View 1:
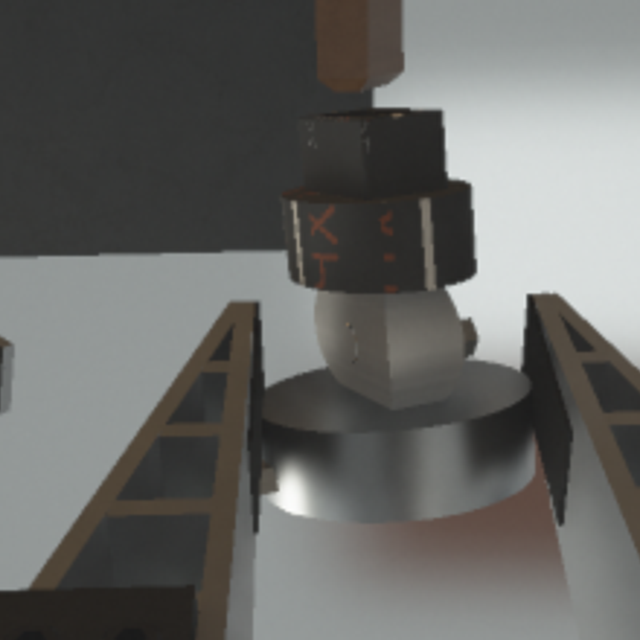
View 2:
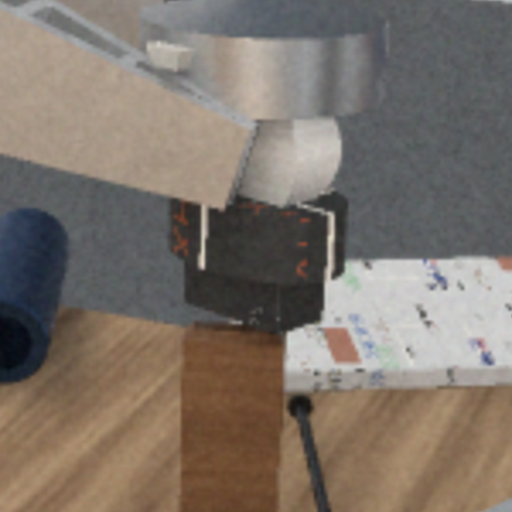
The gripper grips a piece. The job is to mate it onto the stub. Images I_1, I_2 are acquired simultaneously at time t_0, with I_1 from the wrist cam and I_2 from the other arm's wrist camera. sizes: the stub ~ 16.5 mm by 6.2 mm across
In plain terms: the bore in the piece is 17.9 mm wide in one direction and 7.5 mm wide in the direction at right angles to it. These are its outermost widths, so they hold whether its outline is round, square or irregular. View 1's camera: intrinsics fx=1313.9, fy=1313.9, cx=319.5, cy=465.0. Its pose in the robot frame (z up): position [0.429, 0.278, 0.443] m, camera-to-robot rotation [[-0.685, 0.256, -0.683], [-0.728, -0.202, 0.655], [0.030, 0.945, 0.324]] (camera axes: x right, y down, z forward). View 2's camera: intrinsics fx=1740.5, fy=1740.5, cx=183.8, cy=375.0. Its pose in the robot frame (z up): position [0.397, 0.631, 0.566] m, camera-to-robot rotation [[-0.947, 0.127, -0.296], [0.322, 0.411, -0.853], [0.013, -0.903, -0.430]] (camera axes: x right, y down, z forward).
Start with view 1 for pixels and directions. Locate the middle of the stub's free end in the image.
[362, 88]
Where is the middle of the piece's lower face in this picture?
[367, 112]
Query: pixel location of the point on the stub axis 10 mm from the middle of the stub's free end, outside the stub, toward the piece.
[364, 171]
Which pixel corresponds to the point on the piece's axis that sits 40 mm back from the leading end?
[392, 420]
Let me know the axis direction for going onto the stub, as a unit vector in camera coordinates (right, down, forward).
[-0.03, -0.95, -0.32]
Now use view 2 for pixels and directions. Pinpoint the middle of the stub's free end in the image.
[235, 327]
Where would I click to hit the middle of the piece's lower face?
[252, 311]
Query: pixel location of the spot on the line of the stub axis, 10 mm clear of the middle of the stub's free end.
[236, 270]
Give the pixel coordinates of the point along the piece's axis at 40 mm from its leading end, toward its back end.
[261, 65]
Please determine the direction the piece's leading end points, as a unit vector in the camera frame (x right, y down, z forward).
[-0.02, 0.93, 0.37]
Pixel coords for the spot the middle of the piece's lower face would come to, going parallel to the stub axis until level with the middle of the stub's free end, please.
[251, 329]
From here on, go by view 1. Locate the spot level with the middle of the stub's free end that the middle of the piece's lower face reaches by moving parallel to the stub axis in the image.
[366, 86]
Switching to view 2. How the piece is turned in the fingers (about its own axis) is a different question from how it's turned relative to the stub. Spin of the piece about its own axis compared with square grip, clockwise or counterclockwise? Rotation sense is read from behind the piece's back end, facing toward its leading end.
Clockwise
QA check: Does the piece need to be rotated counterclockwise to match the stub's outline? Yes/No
Yes
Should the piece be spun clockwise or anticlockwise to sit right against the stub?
anticlockwise
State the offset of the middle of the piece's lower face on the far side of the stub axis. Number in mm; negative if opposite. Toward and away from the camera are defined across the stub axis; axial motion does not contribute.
-0.5
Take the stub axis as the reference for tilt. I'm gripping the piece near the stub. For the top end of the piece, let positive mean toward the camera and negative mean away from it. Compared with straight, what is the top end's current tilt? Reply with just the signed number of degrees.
-4
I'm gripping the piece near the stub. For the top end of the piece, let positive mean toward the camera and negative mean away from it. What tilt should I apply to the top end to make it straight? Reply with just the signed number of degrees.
4
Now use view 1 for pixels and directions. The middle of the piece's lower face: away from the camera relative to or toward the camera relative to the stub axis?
Away
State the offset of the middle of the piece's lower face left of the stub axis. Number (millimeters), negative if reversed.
-0.5
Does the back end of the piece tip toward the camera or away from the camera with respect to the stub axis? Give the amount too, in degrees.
Toward, 1°
